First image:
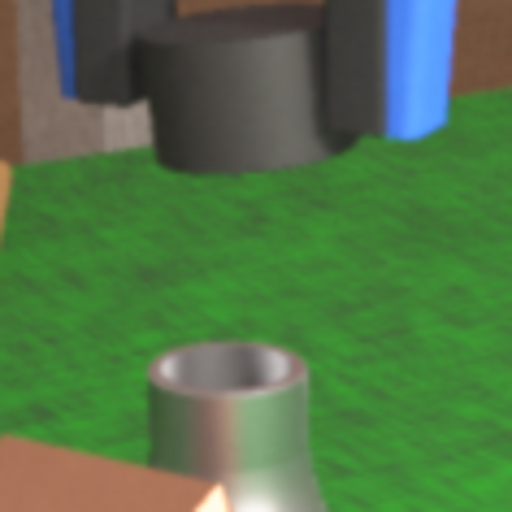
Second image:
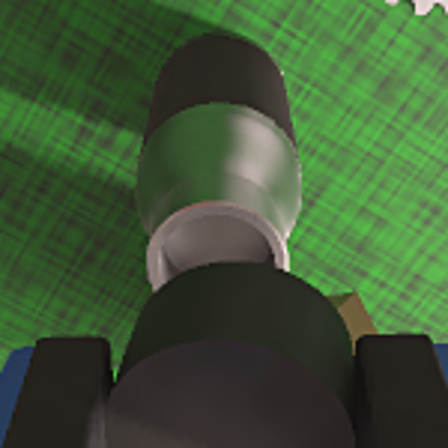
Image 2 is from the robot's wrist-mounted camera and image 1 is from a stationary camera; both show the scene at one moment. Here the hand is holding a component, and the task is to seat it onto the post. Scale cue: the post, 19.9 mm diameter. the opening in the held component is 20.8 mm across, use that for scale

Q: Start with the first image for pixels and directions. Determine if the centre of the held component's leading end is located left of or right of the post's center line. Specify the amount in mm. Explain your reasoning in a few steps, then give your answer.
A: Leading end at (257, 150), post at (227, 367)
Gap along the axis ≈ 27.2 mm
Pushed straight on, it lands at (260, 362)
Its miss has a component of 33.5 px right
Scale that way ≈ 8.07 px/mm
Offset = 33.5 / 8.07 = 4.2 mm
Final answer: Right, 4.2 mm
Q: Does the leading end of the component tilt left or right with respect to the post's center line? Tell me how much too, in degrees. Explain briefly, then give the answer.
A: Leading end at (257, 150)
10 mm back along its center line: (248, 69)
If it were straight, that would be at (256, 69)
The difference has a component of 8.3 px left
At about 8.38 px/mm, that's 8.3 / 8.38 = 1.0 mm
Its back end leans asin(1.0 / 10) = 6° that way, so its leading end points right
Final answer: Right, 6°
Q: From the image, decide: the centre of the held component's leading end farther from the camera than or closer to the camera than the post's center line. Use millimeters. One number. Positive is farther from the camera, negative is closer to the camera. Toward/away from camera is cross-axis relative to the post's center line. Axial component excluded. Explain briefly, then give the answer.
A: The first image: leading end at (257, 150), post at (227, 367)
The second image: leading end at (241, 357), post at (216, 267)
Let g be the gap along the axis, d the offset away from the first image's camera, and s the offset to the right in the first image
s ≈ 4.2 mm
In the first image it looks 26.0 mm out along the axis: 0.94 g + 0.34 d = 26.0
In the second image it looks 10.0 mm out along the axis: 0.48 g - 0.77 d - 0.43 s = 10.0
Solving: g = 27.1 mm, d = 1.6 mm
Final answer: 1.6
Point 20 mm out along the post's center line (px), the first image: (224, 211)
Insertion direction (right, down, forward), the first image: [-0.01, 0.94, 0.35]
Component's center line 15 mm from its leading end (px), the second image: (227, 443)
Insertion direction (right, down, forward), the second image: [0.02, -0.45, 0.89]
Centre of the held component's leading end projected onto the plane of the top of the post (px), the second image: (238, 246)
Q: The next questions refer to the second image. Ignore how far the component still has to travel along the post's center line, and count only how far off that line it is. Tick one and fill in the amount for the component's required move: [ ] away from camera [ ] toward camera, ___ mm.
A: Away from camera, 3.2 mm
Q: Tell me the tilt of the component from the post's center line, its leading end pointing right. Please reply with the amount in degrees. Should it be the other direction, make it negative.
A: 6
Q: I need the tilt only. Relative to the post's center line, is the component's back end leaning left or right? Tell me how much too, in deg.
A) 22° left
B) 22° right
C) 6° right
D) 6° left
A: D
